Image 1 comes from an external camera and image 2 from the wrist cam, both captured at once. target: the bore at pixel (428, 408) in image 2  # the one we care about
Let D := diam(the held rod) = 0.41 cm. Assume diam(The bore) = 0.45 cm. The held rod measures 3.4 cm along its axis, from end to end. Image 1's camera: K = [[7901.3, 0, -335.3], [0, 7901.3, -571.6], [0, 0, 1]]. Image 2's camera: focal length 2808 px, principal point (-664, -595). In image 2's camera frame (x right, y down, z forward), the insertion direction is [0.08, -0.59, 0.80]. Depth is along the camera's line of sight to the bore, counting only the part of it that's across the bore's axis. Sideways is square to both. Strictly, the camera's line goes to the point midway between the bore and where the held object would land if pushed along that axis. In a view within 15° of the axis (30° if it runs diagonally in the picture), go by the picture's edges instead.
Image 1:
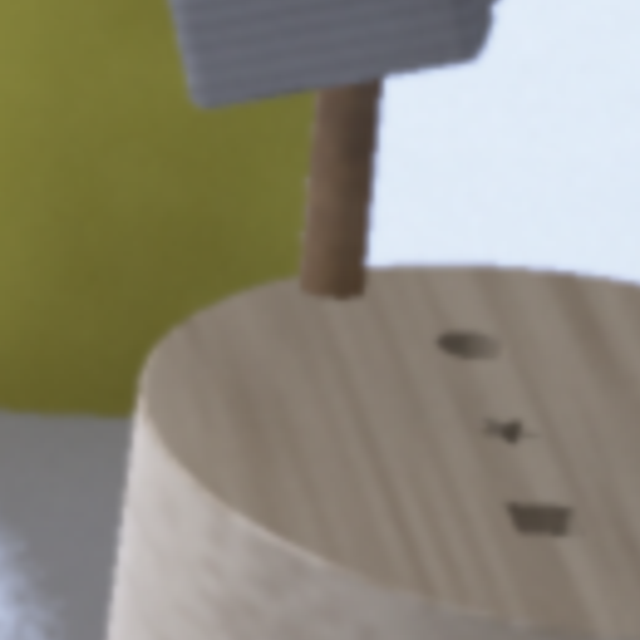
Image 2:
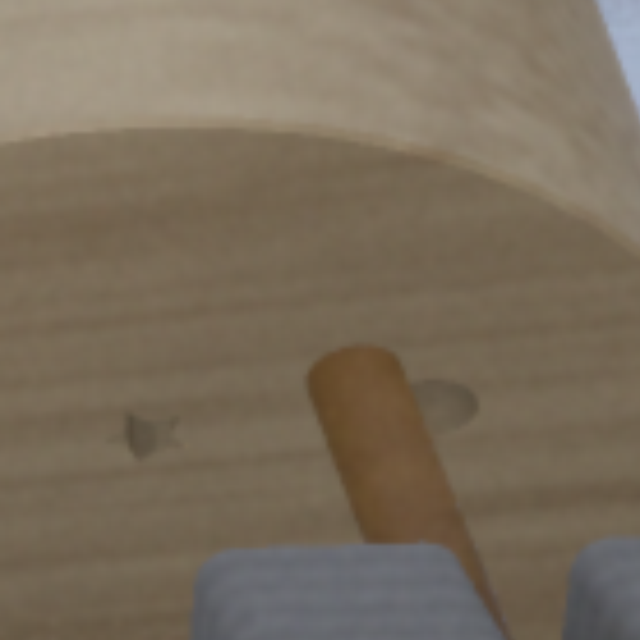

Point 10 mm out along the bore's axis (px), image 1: (491, 201)
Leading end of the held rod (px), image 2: (353, 375)
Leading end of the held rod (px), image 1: (331, 289)
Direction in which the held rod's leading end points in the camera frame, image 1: [-0.07, 0.98, 0.19]
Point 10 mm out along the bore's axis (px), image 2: (482, 608)
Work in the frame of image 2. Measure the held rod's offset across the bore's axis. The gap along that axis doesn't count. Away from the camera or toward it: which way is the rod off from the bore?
toward
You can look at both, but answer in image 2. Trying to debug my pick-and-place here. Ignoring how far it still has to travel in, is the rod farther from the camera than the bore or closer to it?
Closer
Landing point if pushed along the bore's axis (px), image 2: (330, 283)
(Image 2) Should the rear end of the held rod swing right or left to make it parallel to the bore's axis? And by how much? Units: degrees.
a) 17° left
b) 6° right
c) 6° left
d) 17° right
c
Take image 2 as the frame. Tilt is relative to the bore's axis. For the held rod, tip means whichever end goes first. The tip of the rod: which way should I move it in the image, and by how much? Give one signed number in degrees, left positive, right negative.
-6°
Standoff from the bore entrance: 4.8 mm
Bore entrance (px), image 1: (471, 345)
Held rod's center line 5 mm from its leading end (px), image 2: (392, 475)
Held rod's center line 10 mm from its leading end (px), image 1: (345, 136)
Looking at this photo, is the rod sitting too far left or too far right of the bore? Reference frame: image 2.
It's sitting too far left.
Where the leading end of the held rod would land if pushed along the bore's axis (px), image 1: (322, 358)
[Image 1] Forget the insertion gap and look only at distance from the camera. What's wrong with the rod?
Too close to the camera.
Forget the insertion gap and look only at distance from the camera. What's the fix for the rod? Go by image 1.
Move it away from the camera.
